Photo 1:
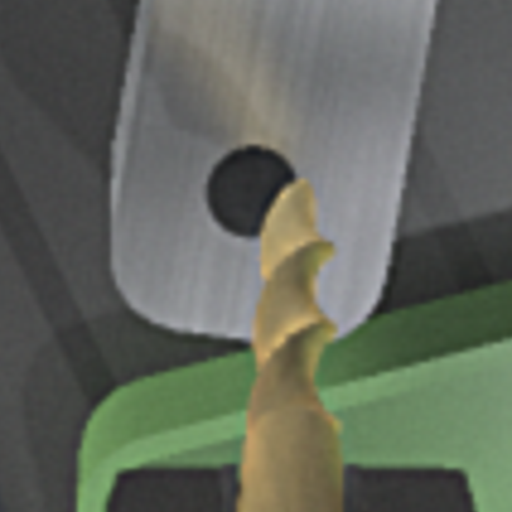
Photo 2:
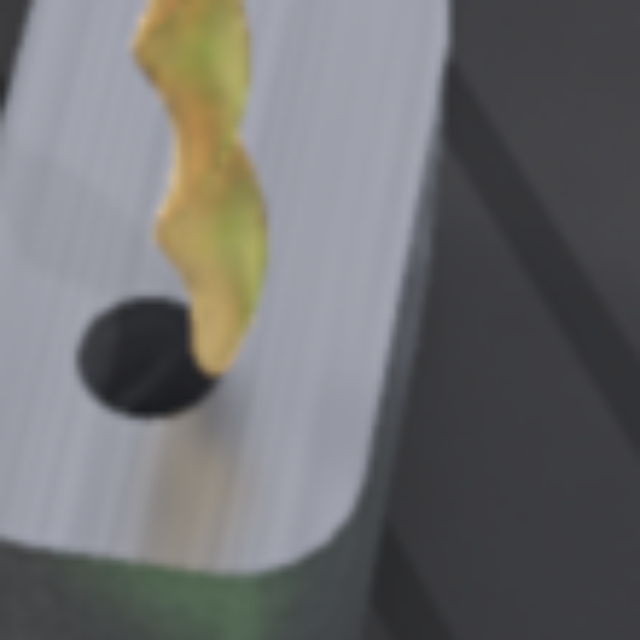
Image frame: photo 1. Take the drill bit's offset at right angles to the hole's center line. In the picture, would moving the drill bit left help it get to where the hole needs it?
Yes
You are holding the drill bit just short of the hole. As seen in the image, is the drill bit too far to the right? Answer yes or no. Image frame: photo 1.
Yes
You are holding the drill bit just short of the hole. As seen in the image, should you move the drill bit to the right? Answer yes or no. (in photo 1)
No
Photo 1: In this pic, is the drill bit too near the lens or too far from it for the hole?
Too far
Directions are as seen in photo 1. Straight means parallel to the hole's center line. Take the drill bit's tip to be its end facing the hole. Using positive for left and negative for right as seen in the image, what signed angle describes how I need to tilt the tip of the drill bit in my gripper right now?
5°
